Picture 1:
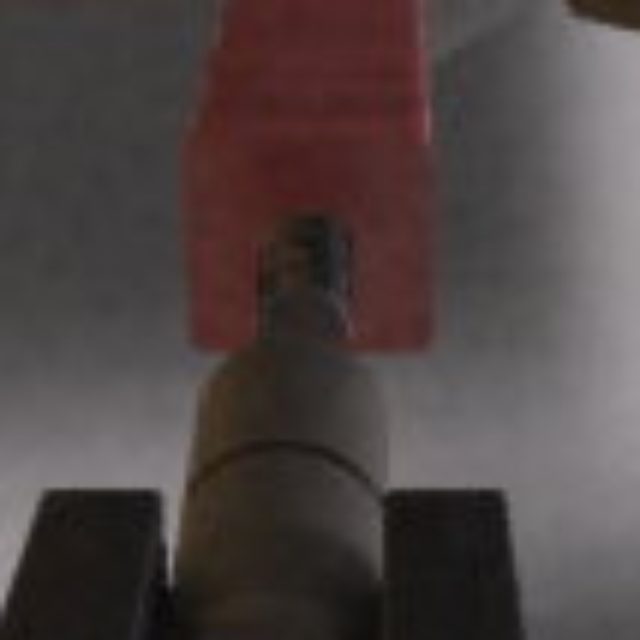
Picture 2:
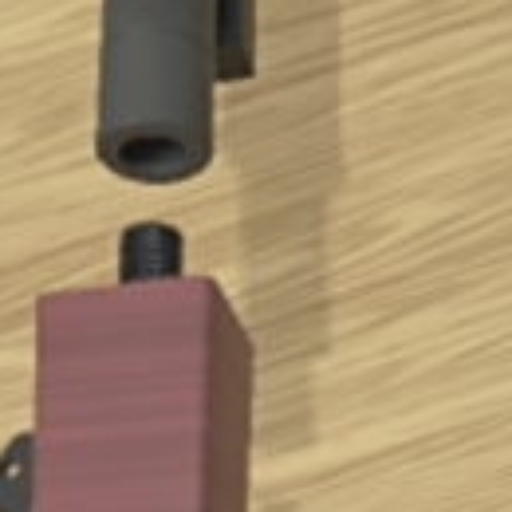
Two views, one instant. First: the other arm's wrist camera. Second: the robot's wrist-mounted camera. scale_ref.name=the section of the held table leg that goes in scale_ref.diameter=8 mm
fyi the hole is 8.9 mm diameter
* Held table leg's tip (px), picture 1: [301, 328]
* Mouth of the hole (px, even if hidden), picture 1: [293, 415]
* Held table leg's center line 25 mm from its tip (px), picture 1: [316, 167]
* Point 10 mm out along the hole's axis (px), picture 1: [301, 337]
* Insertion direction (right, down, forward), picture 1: [0.00, 0.38, -0.93]
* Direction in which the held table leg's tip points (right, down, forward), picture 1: [0.00, 0.38, -0.93]
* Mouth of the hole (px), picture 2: [154, 155]
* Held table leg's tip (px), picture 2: [152, 235]
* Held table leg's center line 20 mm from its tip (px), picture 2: [147, 390]
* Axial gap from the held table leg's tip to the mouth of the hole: 11.2 mm
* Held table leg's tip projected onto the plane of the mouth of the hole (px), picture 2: [154, 155]
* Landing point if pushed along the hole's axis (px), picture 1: [293, 415]
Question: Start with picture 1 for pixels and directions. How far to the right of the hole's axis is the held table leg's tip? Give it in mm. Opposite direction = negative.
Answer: 0.0
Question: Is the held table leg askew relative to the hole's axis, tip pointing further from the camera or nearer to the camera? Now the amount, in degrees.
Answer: 0 deg
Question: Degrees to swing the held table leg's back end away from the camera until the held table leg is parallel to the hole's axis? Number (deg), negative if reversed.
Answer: 0
